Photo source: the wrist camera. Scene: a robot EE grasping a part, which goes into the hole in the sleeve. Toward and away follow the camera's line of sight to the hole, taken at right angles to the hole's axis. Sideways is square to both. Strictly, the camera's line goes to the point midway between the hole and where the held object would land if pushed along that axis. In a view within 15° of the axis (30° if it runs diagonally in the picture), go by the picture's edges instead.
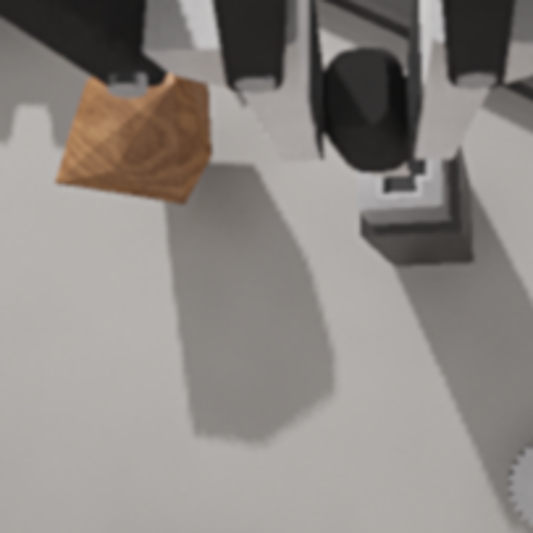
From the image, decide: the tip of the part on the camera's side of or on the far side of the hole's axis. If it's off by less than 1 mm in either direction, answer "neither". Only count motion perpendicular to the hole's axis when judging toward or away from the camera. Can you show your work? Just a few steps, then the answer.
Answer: Leading end at x=389, y=146, hole at x=398, y=163
Gap along the axis ≈ 13.9 mm
Pushed straight in, it lands at x=399, y=164
Its miss has a component of 1.1 px towards the camera
Scale that way ≈ 4.71 px/mm
Offset = 1.1 / 4.71 = 0.2 mm
Answer: neither
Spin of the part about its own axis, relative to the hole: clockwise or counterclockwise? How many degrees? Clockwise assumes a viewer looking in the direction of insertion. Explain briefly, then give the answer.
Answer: Across its leading end, its midline runs from x=366, y=148 to x=412, y=145
Matched to the hole, that would run from x=366, y=148 to x=412, y=145
So it's rolled about 0°
Answer: 0°
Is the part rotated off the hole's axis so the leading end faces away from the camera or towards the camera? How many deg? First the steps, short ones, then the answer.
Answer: Leading end at x=389, y=146
30 mm back along its center line: x=361, y=96
If it were straight, that would be at x=361, y=96
The difference has a component of 0.1 px away from the camera
At about 5.98 px/mm, that's 0.1 / 5.98 = 0.0 mm
Its rear end leans asin(0.0 / 30) = 0° that way
Answer: 0°
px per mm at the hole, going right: 4.9
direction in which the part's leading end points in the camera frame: [0.18, 0.17, 0.97]
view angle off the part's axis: 17°
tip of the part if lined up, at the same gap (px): x=388, y=146
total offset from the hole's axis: 0.3 mm
